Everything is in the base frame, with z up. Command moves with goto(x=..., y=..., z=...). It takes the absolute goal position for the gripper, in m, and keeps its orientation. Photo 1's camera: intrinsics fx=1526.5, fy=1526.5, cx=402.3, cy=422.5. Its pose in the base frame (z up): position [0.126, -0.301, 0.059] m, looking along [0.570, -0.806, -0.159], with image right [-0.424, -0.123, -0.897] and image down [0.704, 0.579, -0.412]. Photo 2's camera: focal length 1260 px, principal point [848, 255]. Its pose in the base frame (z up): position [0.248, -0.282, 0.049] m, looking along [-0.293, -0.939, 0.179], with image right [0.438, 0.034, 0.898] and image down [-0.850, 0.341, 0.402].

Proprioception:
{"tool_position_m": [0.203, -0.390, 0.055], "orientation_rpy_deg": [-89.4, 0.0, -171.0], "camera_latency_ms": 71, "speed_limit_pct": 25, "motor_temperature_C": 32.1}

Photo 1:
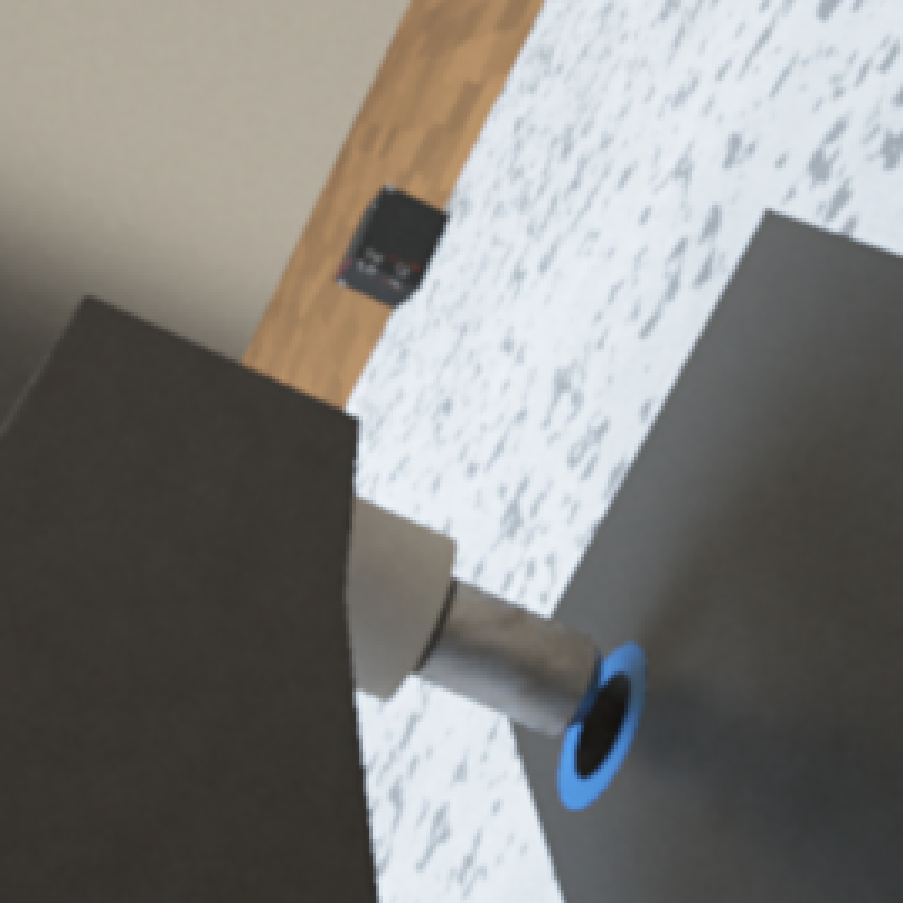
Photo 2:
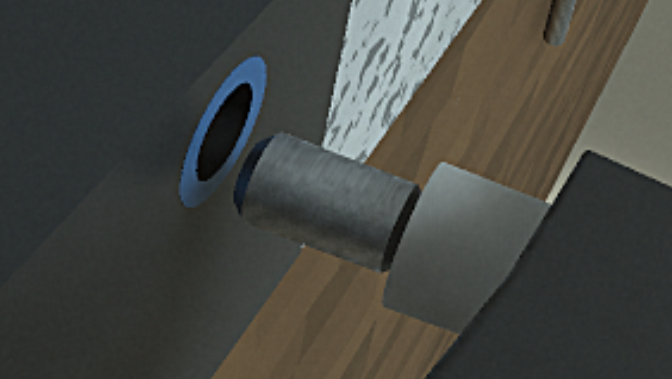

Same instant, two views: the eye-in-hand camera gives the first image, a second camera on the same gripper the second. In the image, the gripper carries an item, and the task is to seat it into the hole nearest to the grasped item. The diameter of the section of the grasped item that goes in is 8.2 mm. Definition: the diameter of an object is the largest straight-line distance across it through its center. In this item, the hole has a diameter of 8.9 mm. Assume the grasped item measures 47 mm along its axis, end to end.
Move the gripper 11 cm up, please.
goto(x=0.203, y=-0.390, z=0.165)

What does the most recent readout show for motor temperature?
32.1 C
